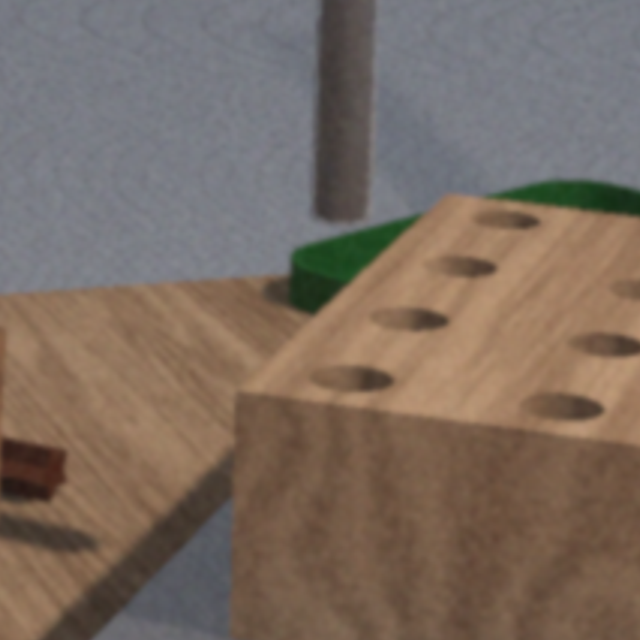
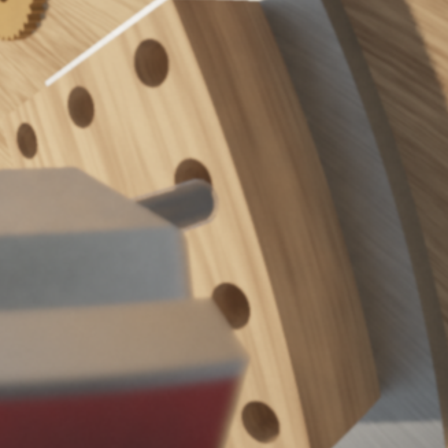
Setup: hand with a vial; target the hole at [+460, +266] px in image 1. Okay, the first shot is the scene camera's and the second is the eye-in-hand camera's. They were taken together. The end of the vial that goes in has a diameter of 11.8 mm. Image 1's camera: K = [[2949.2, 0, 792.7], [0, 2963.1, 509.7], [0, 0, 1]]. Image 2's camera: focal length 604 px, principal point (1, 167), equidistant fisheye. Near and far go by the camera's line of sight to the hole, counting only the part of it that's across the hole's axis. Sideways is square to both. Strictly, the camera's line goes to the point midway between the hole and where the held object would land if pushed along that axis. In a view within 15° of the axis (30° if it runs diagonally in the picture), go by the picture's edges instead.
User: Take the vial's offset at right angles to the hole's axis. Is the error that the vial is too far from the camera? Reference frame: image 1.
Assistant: No
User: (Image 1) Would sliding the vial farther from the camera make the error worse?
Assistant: No
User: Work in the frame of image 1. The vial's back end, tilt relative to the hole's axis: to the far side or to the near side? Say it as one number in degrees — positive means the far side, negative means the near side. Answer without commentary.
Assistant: 0.0
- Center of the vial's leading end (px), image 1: (340, 219)
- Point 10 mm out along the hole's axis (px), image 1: (462, 218)
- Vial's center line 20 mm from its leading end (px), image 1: (344, 116)
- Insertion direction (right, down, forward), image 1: [-0.09, 0.93, 0.35]
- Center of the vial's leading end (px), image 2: (202, 200)
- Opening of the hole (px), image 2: (230, 306)
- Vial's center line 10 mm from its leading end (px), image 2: (177, 209)
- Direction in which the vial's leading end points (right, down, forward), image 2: [0.84, -0.17, 0.51]
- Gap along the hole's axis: 16 mm
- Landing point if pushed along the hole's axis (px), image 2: (238, 188)
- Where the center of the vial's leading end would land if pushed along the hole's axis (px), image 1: (337, 300)
